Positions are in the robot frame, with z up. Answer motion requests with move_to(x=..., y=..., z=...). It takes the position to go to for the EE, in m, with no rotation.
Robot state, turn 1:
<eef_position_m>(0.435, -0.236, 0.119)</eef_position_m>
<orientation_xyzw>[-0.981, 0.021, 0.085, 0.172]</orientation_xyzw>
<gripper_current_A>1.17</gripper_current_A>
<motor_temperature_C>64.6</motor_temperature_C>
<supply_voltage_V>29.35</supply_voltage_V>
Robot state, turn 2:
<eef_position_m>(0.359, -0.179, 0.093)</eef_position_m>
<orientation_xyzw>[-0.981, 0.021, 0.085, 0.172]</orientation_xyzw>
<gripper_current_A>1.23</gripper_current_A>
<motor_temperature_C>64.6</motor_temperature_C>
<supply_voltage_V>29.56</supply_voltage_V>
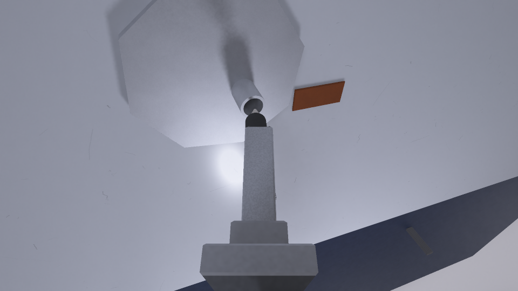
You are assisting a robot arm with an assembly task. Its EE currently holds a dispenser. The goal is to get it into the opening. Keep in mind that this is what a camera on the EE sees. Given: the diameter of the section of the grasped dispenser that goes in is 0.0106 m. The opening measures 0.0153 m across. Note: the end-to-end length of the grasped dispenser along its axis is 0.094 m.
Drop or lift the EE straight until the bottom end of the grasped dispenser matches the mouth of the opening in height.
move_to(x=0.359, y=-0.179, z=0.089)

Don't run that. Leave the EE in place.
move_to(x=0.359, y=-0.179, z=0.093)

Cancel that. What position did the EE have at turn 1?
(0.435, -0.236, 0.119)
